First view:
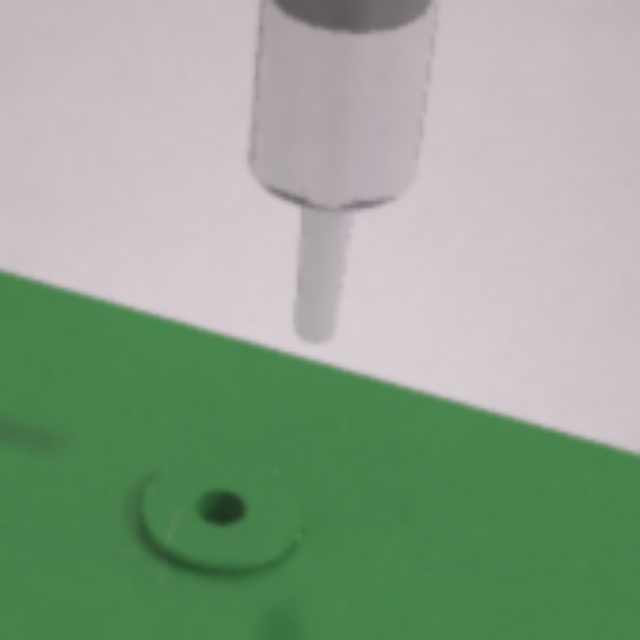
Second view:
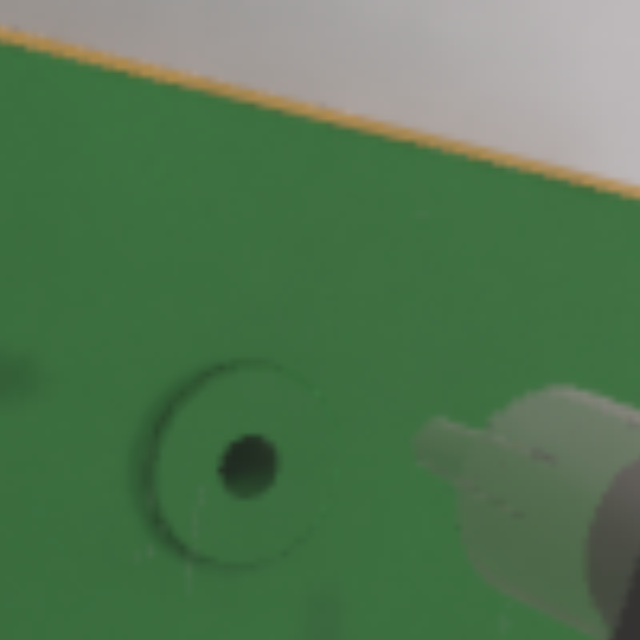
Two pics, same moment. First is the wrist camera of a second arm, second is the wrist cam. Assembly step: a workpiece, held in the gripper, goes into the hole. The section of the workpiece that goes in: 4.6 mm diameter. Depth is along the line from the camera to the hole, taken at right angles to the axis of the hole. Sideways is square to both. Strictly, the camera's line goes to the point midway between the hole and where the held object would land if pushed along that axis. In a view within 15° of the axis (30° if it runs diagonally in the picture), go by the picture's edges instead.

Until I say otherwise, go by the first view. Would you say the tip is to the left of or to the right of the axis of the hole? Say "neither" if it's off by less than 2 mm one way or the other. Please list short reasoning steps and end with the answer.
Tip at (314, 331), hole at (220, 507)
Gap along the axis ≈ 18.8 mm
Pushed straight in, it lands at (295, 481)
Its miss has a component of 71.5 px to the right
Scale that way ≈ 10.46 px/mm
Offset = 71.5 / 10.46 = 6.8 mm
So: right

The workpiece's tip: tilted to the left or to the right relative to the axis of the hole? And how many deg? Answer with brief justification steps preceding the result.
Tip at (314, 331)
30 mm back along its center line: (345, 43)
If it were straight, that would be at (350, 48)
The difference has a component of 5.5 px to the left
At about 12.31 px/mm, that's 5.5 / 12.31 = 0.4 mm
Its rear end leans asin(0.4 / 30) = 1° that way, so its tip points to the right
So: 1° right

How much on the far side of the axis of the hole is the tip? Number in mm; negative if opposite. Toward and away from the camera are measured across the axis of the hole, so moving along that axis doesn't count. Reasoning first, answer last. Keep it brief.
The first view: tip at (314, 331), hole at (220, 507)
The second view: tip at (436, 444), hole at (249, 466)
Let g be the gap along the axis, d the offset away from the first view's camera, and s the offset to the right in the first view
s ≈ 6.8 mm
In the first view it looks 16.9 mm out along the axis: 0.73 g + 0.69 d - 0.01 s = 16.9
In the second view it looks 11.1 mm out along the axis: 0.45 g - 0.49 d + 0.75 s = 11.1
Solving: g = 18.6 mm, d = 4.9 mm
So: +4.9
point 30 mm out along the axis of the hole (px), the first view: (244, 258)
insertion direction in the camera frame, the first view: [0.01, 0.73, 0.69]
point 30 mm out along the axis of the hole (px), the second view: (420, 561)
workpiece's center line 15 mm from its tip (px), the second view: (531, 485)
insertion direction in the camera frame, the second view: [-0.51, -0.06, 0.86]
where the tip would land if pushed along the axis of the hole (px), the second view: (329, 394)
